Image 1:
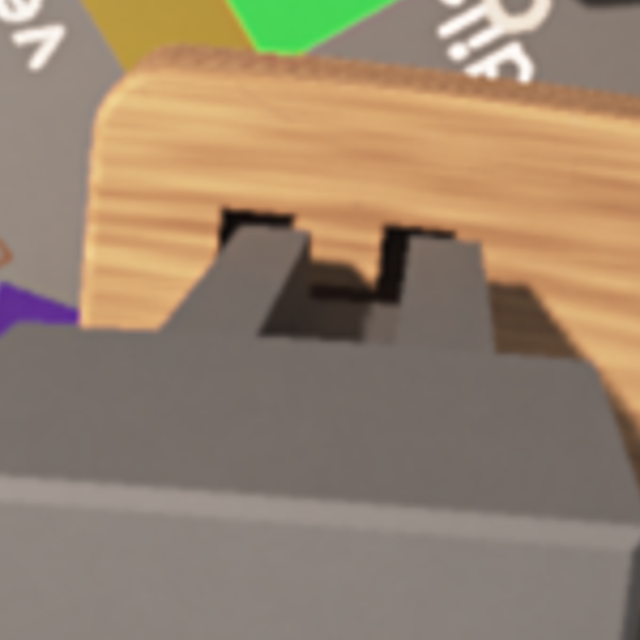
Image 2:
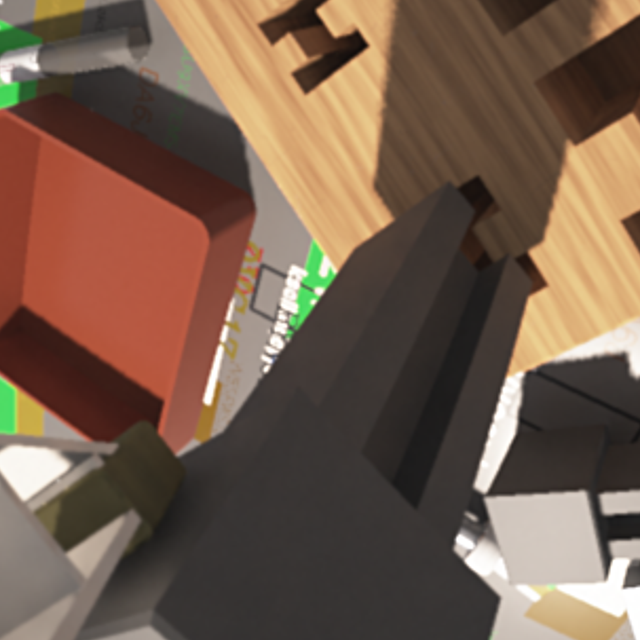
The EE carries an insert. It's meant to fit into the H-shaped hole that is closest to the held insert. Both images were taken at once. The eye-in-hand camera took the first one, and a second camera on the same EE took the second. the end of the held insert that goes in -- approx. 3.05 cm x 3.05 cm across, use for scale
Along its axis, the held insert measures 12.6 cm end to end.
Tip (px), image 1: [355, 349]
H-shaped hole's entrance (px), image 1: [326, 334]
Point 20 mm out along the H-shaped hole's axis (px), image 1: [337, 369]
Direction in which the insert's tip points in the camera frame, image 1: [0.17, -0.35, 0.92]
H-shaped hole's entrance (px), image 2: [462, 260]
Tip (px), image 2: [441, 265]
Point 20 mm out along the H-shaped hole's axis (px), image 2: [435, 292]
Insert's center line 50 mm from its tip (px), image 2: [378, 393]
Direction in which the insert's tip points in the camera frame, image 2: [0.34, -0.43, 0.84]
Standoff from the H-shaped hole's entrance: 10 mm
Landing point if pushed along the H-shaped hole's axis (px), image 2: [454, 250]
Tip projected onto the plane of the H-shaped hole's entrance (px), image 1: [349, 333]

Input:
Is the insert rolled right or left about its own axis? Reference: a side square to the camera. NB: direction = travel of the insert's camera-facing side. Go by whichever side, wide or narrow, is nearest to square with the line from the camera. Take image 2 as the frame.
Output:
Right

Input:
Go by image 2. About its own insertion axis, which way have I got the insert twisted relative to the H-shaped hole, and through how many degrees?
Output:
Counterclockwise, through 3 degrees.

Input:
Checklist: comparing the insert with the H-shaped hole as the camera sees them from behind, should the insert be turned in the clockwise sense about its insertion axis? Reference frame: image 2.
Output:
Yes

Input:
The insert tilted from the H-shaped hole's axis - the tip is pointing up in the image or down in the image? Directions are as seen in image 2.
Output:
Up

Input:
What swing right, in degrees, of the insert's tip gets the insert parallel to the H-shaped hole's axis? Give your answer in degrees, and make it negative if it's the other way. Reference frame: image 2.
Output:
6

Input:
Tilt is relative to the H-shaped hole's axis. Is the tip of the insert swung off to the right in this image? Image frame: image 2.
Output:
No.

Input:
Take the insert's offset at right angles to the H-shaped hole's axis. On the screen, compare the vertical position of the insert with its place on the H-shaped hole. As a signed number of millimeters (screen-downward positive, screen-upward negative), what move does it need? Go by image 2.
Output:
+2 mm

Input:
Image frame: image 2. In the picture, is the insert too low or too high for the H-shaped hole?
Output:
It's too high in the picture.
